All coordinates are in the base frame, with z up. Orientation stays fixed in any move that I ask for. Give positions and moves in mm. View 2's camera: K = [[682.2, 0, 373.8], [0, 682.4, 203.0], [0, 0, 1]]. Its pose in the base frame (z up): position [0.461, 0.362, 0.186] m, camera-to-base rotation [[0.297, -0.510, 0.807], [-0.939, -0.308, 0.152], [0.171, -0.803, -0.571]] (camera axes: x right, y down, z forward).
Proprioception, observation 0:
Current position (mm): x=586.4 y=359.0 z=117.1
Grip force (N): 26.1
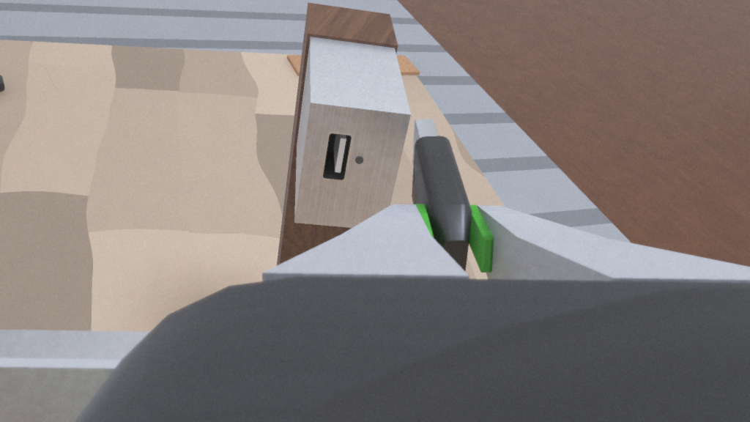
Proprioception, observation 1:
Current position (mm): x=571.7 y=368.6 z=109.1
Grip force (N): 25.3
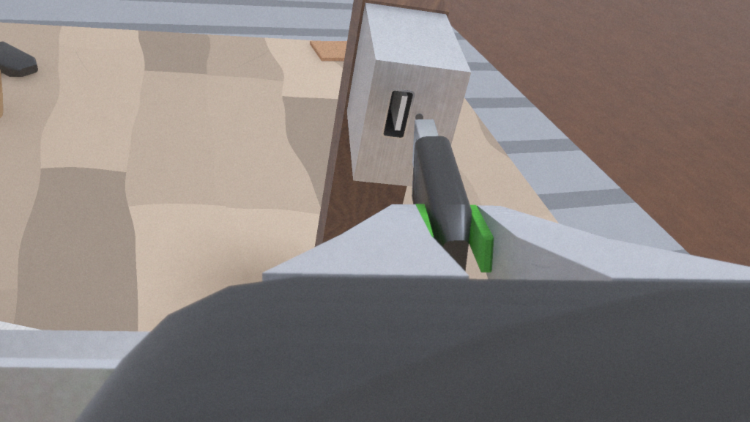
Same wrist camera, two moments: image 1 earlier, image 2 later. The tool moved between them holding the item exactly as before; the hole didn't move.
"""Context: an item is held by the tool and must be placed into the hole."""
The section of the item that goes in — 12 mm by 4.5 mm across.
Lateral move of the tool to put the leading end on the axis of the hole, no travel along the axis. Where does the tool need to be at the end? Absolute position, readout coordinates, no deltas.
x=570.0 y=372.9 z=108.9
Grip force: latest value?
25.3 N
